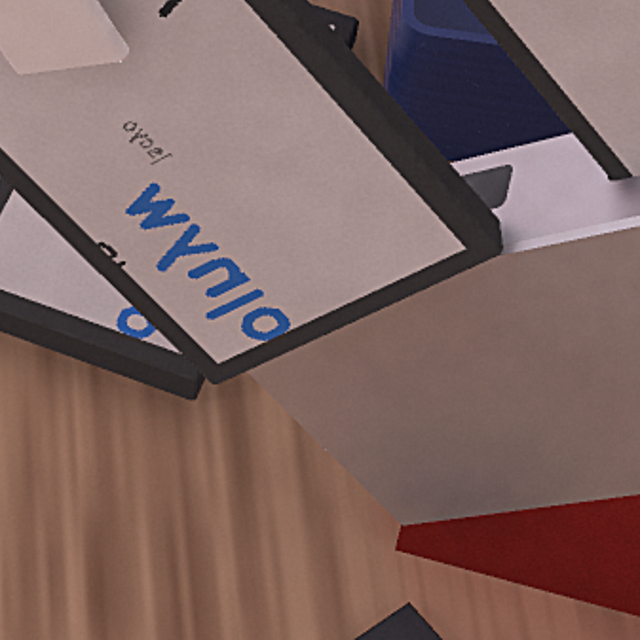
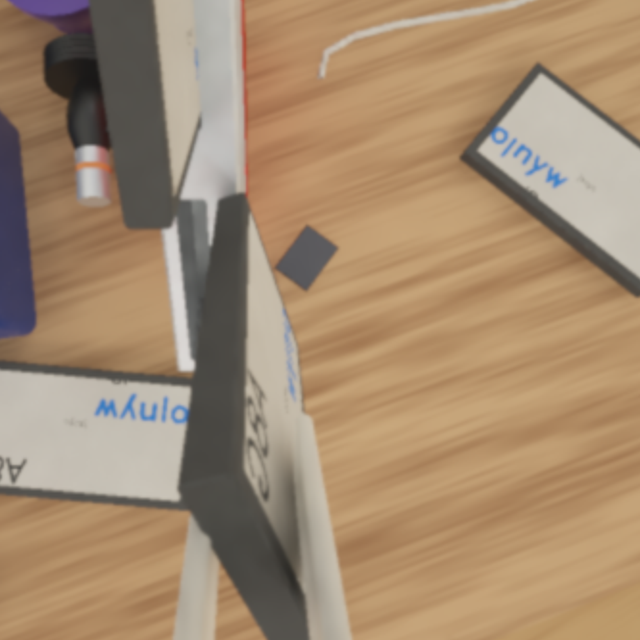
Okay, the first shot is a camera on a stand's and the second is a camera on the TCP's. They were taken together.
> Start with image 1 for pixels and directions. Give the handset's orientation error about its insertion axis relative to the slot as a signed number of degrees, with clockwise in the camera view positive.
-17°
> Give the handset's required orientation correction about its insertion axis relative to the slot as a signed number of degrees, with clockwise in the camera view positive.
17°
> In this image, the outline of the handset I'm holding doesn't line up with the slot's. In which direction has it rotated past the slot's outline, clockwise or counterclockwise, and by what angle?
Counterclockwise, 17°.
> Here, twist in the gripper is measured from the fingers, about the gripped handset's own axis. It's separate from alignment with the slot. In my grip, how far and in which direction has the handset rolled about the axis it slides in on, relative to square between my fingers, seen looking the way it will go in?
17° counterclockwise
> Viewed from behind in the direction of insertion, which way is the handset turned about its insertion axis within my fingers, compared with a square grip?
Anticlockwise
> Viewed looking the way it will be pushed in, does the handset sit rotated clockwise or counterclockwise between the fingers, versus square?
counterclockwise
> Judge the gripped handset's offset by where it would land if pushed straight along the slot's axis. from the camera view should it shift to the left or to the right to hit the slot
to the right
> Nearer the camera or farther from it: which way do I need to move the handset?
Farther from it.
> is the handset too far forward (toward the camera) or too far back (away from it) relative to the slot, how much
too far forward, 17.2 mm
